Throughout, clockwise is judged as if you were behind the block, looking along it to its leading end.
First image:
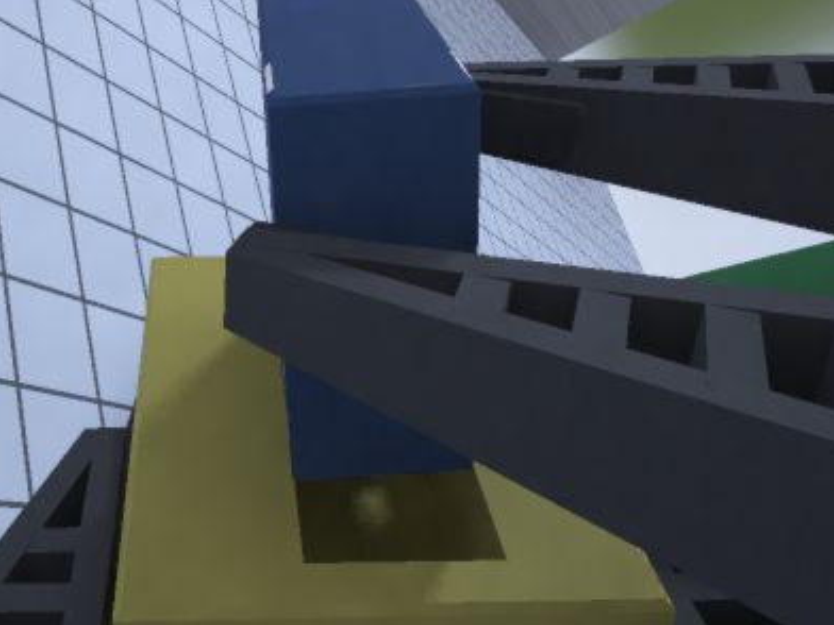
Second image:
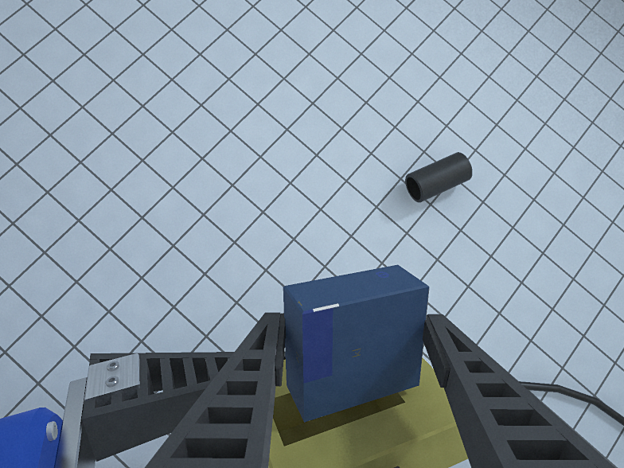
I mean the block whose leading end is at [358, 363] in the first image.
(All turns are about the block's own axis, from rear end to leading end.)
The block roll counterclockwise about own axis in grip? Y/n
Yes
